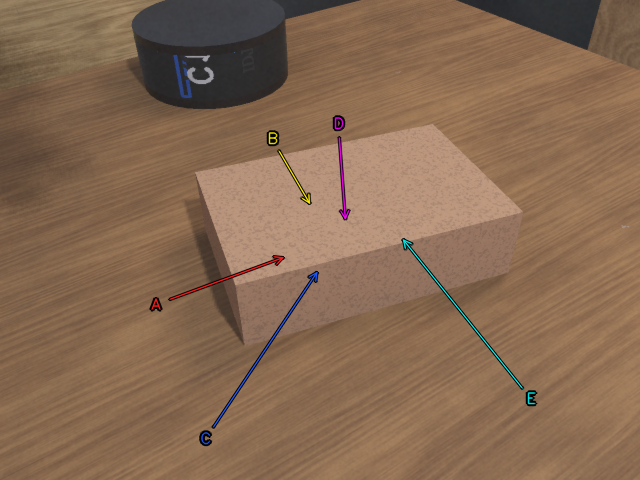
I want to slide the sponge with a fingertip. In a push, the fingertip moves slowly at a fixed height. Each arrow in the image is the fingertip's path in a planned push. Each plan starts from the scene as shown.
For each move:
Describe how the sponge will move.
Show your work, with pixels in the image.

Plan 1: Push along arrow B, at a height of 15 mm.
Center of mass: (350, 221)
Path: (279, 150) to (309, 203)
Looking along the push, its line passes 11 mm right of the center of mass.
Pushing on the right turns it counterclockwise.
Answer: It slides, and turns counterclockwise by about 15° (seen from above).

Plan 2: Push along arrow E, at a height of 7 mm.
Center of mass: (350, 221)
Path: (522, 388) to (403, 240)
Looking along the push, its line passes 18 mm right of the center of mass.
Pushing on the right turns it counterclockwise.
Answer: It slides, and turns counterclockwise by about 25° (seen from above).
